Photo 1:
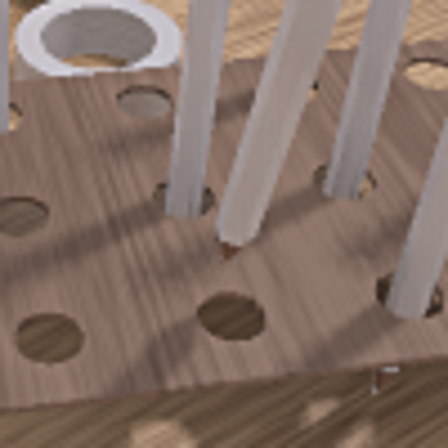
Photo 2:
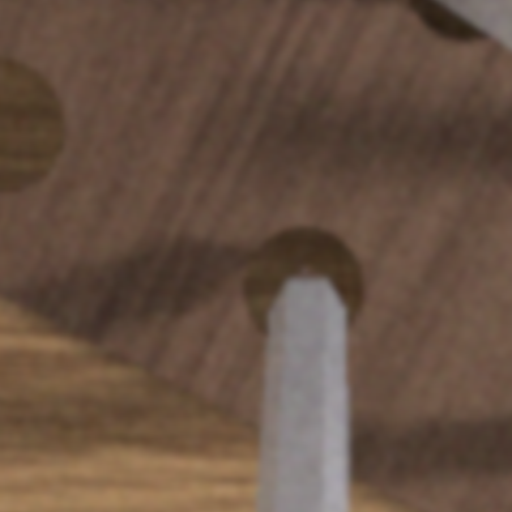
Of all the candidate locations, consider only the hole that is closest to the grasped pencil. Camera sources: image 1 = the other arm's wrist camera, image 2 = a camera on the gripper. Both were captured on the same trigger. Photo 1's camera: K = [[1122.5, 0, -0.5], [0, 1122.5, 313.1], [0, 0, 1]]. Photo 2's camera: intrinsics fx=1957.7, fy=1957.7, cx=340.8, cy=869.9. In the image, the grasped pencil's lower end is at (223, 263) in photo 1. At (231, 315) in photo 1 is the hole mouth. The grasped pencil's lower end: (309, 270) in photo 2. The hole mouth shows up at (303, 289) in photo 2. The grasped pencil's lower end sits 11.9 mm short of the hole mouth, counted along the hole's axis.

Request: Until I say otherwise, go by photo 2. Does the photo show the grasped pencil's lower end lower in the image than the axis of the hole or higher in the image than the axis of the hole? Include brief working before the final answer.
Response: Leading end at (309, 270), hole at (303, 289)
Gap along the axis ≈ 11.9 mm
Pushed straight in, it lands at (302, 250)
Its miss has a component of 39.7 px up in the image
Scale that way ≈ 8.47 px/mm
Offset = 39.7 / 8.47 = 4.7 mm
Final answer: Higher

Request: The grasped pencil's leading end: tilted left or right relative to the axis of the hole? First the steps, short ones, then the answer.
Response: Leading end at (309, 270)
50 mm back along its center line: (302, 474)
If it were straight, that would be at (344, 379)
The difference has a component of 41.7 px left
At about 10.6 px/mm, that's 41.7 / 10.6 = 3.9 mm
Its back end leans asin(3.9 / 50) = 4° that way, so its leading end points right
Final answer: Right

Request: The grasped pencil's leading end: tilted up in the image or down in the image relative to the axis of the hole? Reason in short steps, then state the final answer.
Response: Leading end at (309, 270)
50 mm back along its center line: (302, 474)
If it were straight, that would be at (344, 379)
The difference has a component of 96.8 px down in the image
At about 10.5 px/mm, that's 96.8 / 10.5 = 9.2 mm
Its back end leans asin(9.2 / 50) = 11° that way, so its leading end points up in the image
Final answer: Up
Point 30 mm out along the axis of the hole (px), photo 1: (252, 209)
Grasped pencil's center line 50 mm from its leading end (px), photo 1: (281, 94)
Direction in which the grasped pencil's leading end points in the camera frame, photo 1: [-0.03, 0.54, 0.84]
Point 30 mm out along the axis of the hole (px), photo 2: (320, 348)
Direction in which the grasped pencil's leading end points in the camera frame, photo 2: [0.00, -0.63, 0.78]
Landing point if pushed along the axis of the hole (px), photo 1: (216, 303)

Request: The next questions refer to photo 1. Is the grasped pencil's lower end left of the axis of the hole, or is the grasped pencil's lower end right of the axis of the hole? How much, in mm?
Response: Left, 3.7 mm

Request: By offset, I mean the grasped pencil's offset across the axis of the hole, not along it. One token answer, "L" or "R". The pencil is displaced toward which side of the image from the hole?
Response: L
